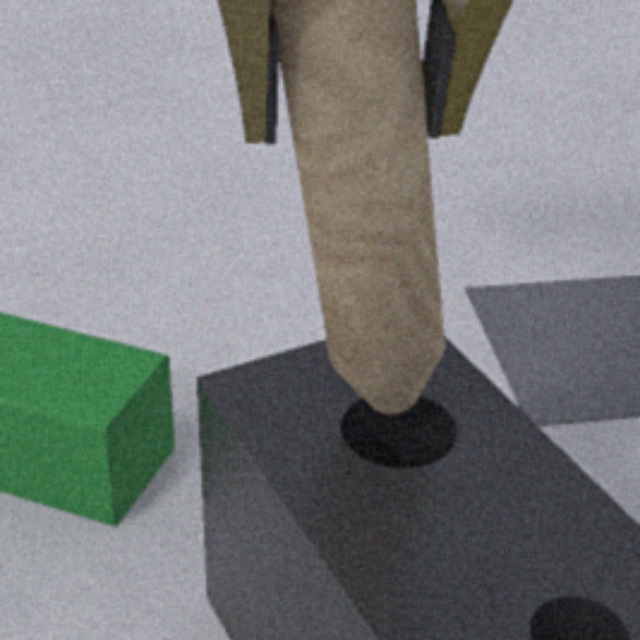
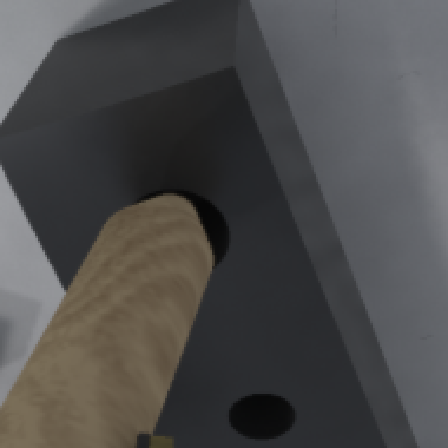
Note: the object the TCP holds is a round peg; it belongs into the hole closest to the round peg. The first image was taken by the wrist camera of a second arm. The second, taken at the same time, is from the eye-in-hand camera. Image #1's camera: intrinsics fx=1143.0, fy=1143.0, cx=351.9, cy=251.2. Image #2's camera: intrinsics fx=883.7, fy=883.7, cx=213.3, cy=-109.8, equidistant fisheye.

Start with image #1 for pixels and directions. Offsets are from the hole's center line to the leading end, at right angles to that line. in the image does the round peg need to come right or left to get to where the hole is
right
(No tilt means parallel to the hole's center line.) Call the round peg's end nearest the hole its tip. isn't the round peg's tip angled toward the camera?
no
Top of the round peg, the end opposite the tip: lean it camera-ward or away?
Away
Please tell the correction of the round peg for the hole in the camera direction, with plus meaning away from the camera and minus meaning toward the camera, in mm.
-6.5 mm
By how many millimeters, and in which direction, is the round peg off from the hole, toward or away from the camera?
6.5 mm away from the camera
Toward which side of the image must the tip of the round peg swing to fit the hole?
Left
